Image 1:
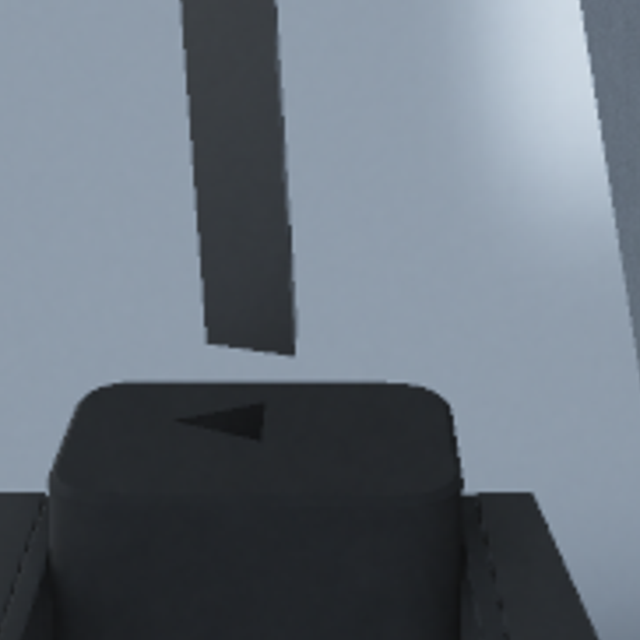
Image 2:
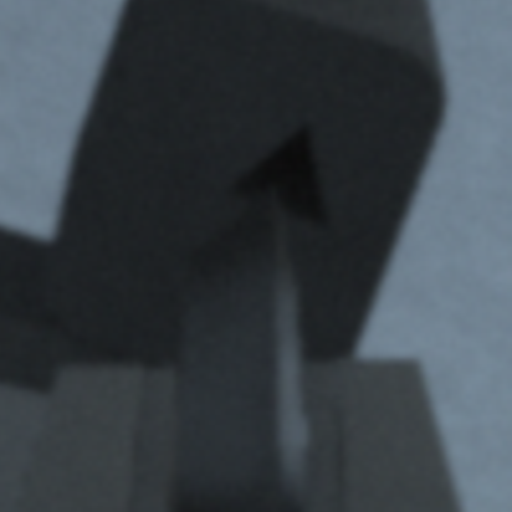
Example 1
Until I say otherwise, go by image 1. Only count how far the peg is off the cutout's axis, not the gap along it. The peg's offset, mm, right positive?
3.1 mm
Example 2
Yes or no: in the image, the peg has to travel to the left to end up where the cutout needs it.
Yes
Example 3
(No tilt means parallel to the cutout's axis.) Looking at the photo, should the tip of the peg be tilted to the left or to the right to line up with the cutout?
To the left.
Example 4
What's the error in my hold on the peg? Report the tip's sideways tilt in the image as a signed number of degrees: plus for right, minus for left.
3°
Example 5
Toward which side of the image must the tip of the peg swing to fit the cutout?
Left
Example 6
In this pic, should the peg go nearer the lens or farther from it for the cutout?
Farther
